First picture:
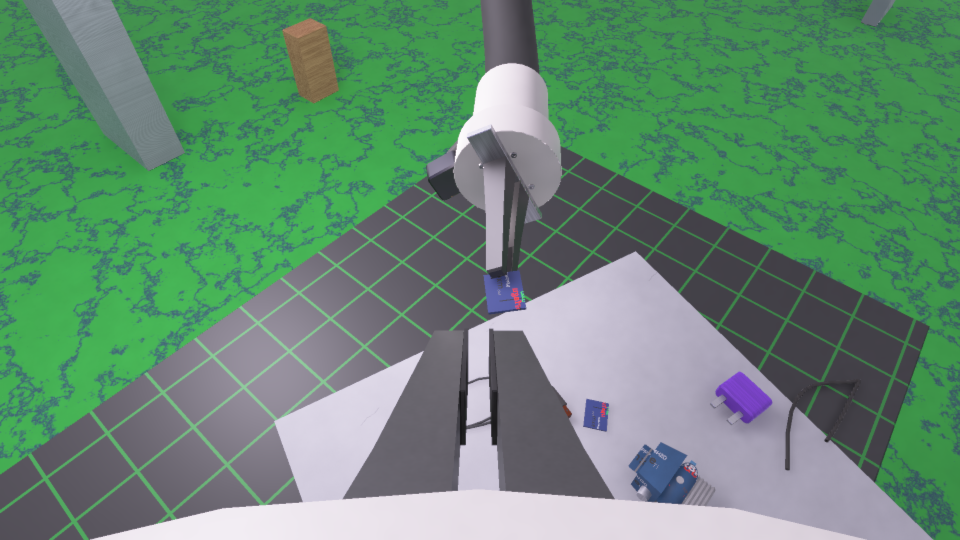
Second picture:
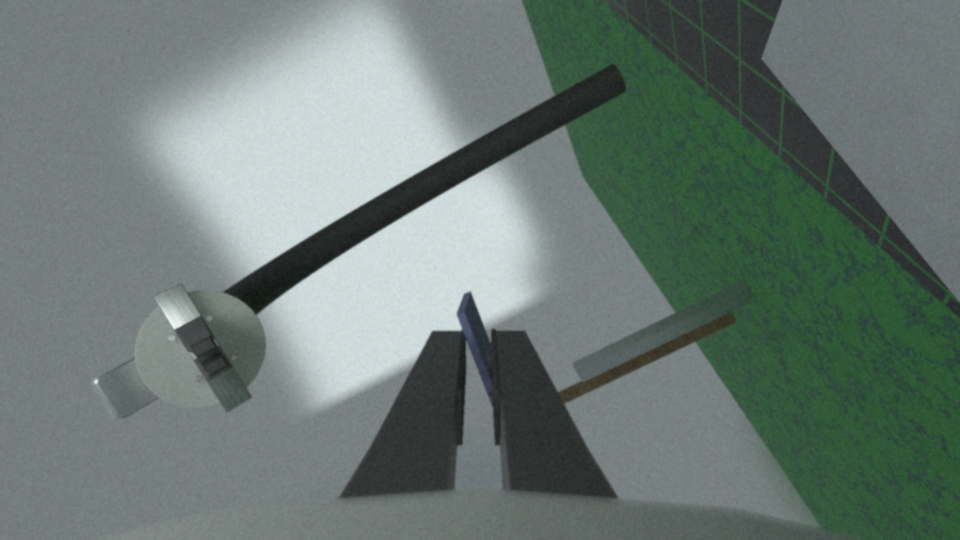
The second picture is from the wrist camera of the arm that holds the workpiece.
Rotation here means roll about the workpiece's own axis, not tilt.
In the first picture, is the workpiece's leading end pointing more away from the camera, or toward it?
Toward
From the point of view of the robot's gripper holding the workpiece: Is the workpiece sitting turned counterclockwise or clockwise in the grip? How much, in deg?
Counterclockwise, 21 deg
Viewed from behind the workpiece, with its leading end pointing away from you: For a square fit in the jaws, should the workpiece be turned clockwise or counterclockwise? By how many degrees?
Clockwise, 21 deg
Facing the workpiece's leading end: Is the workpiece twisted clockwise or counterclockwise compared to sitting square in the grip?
Clockwise
